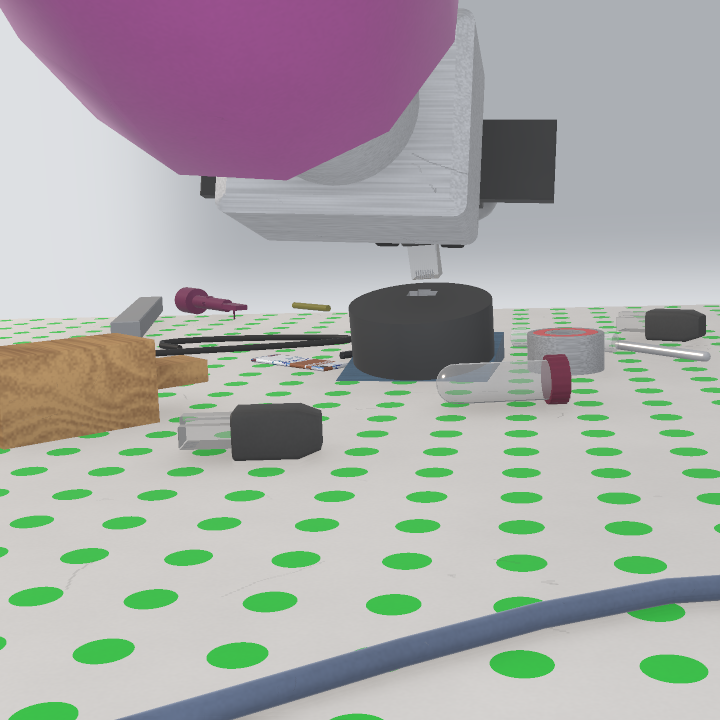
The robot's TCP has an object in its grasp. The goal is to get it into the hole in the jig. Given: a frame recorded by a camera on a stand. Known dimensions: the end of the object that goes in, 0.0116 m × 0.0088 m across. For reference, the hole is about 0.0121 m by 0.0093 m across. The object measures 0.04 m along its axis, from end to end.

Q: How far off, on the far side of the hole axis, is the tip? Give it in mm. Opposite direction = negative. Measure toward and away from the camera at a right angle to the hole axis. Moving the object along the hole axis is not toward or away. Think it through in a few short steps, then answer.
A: Tip at (427,277), hole at (422,293)
Gap along the axis ≈ 7.6 mm
Pushed straight in, it lands at (428,294)
Its miss has a component of 1.6 px to the near side
Scale that way ≈ 0.66 px/mm
Offset = 1.6 / 0.66 = 2.4 mm
Final answer: -2.4
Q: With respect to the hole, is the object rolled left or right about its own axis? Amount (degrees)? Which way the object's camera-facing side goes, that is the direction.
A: left, 4°
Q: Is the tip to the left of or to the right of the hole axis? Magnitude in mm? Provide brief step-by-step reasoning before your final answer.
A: Tip at (427,277), hole at (422,293)
Gap along the axis ≈ 7.6 mm
Pushed straight in, it lands at (428,294)
Its miss has a component of 6.0 px right
Scale that way ≈ 2.4 px/mm
Offset = 6.0 / 2.4 = 2.5 mm
Final answer: right, 2.5 mm
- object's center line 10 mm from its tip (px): (424,253)
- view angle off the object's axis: 76°
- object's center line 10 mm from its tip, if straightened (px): (425,253)
